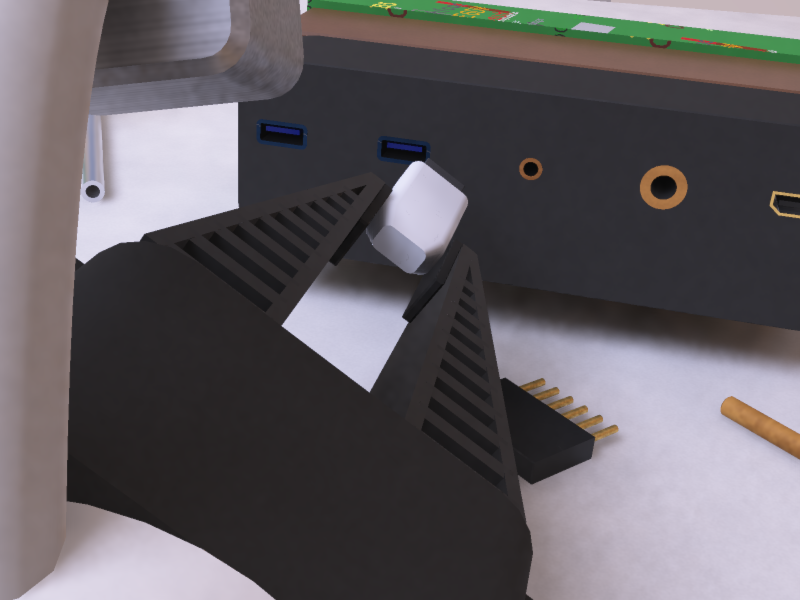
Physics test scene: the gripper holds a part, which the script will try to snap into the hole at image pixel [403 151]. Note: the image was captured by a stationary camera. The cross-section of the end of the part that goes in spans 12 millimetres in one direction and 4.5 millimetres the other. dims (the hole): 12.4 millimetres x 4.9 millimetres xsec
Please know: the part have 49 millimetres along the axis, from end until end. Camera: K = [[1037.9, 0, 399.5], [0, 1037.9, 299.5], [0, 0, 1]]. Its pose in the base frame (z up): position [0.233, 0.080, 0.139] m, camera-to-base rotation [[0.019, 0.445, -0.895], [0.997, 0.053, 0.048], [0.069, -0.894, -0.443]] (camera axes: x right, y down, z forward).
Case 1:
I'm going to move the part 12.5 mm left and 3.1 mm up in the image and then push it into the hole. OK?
No. Twist the part 32° counterclockwise, as seen from its back end. Then make that move, and guide it straight in.

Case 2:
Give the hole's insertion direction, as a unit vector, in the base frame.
[-0.97, 0.24, 0.00]

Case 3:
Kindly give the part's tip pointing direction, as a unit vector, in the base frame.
[-0.97, 0.24, 0.00]

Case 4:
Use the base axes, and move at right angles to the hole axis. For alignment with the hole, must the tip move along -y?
Yes

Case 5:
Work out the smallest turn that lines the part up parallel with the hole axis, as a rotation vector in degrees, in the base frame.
[0, 0, 0]
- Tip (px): (441, 177)
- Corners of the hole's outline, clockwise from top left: (381, 139), (426, 145), (425, 163), (380, 156)
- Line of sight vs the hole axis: 21°
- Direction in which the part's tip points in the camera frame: [0.22, -0.42, 0.88]
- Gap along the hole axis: 10.5 mm
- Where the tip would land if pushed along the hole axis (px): (449, 165)
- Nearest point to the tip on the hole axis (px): (394, 163)
